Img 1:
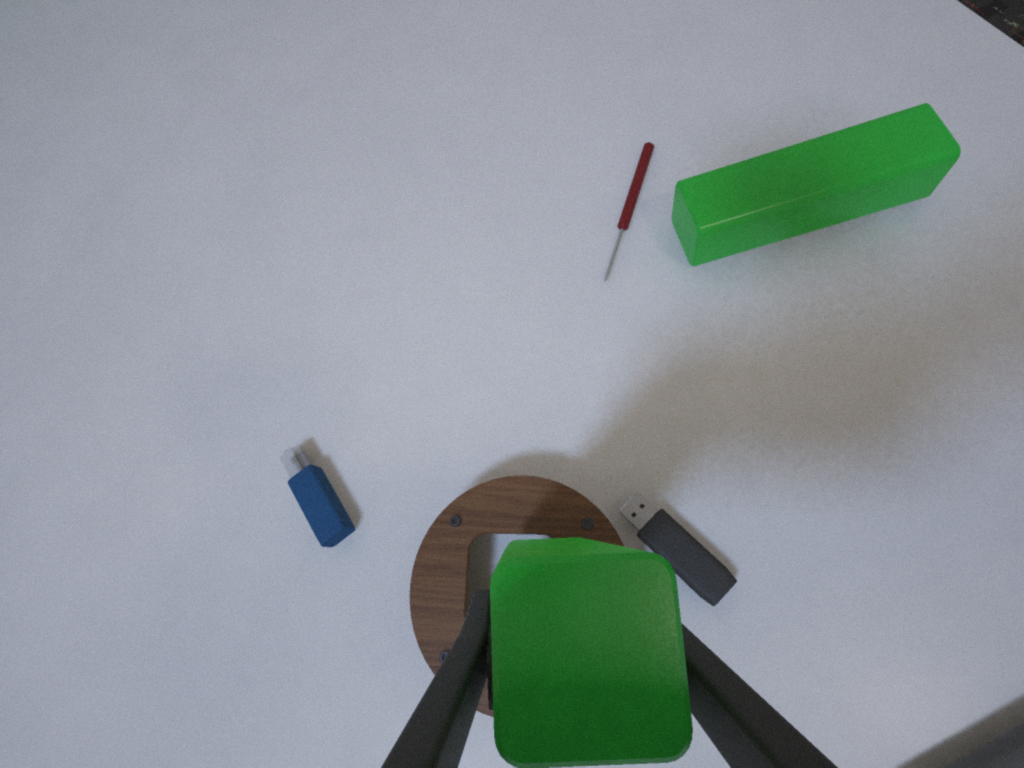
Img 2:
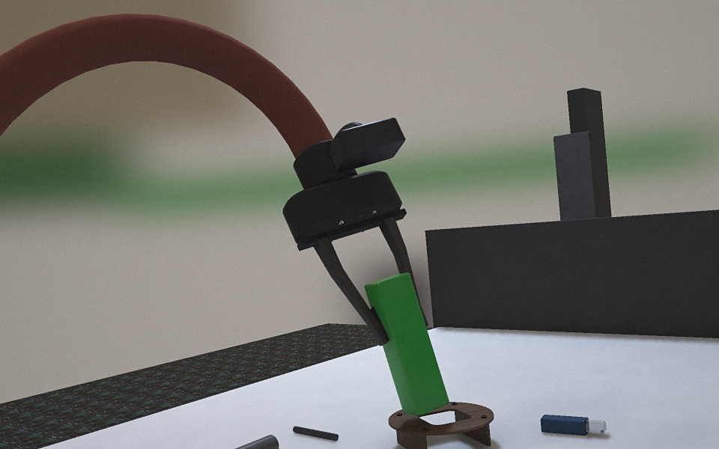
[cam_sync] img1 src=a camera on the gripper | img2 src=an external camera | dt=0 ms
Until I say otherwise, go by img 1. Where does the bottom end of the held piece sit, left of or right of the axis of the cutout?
right
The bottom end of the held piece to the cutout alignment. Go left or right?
left
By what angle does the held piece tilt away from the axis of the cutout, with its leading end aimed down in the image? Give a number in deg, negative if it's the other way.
-6
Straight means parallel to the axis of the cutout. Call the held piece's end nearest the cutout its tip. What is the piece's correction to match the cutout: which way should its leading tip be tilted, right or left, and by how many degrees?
Right, 11 degrees
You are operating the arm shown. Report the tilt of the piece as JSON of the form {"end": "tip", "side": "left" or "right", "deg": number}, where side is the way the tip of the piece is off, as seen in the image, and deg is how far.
{"end": "tip", "side": "left", "deg": 11}
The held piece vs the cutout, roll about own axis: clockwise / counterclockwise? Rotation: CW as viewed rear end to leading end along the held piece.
counterclockwise
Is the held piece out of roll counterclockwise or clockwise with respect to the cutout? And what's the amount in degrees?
counterclockwise, 4°
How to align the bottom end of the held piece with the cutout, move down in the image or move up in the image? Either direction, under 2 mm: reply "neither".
neither
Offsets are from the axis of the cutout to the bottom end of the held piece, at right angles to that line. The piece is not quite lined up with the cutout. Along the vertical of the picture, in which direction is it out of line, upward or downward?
Downward
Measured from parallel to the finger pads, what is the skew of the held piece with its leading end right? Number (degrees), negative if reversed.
0
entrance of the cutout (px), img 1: [511, 582]
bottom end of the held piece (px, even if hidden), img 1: [549, 583]
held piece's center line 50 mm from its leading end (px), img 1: [559, 602]
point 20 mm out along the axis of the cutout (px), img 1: [501, 582]
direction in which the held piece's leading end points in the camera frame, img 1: [0.01, 0.25, 0.97]
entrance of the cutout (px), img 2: [444, 416]
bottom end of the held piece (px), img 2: [426, 407]
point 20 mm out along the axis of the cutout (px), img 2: [442, 393]
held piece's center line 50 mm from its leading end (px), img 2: [409, 352]
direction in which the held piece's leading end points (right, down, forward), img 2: [0.30, 0.95, -0.01]
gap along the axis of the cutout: 10.8 mm
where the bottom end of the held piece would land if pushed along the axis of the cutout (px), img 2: [427, 419]
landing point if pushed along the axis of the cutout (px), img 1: [553, 583]
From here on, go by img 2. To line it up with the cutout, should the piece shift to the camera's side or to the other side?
the other side
